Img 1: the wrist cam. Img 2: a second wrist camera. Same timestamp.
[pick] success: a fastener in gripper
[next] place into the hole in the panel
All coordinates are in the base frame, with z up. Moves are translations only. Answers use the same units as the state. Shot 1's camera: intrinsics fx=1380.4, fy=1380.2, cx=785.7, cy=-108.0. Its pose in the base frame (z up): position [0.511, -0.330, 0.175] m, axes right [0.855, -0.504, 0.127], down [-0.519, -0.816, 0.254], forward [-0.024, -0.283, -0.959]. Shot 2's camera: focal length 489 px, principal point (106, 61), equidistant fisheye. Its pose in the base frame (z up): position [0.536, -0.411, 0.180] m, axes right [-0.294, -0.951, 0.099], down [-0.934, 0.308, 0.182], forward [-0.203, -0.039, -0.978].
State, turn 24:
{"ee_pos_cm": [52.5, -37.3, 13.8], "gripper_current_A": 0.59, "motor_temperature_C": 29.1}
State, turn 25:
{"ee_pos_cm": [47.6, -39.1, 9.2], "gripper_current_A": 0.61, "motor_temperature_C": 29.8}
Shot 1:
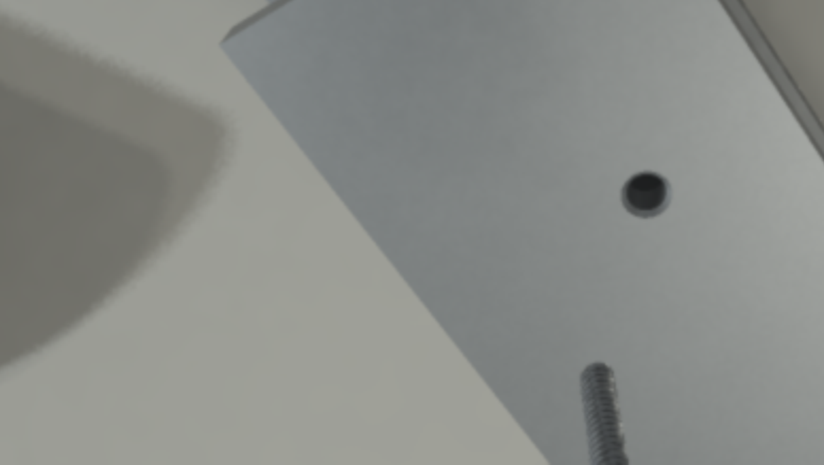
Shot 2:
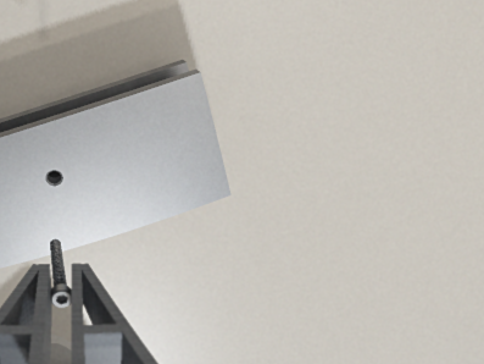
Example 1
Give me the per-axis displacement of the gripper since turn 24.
[-4.9, -1.8, -4.6]
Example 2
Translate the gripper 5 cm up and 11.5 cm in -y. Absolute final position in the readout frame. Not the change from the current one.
[47.6, -50.6, 14.2]
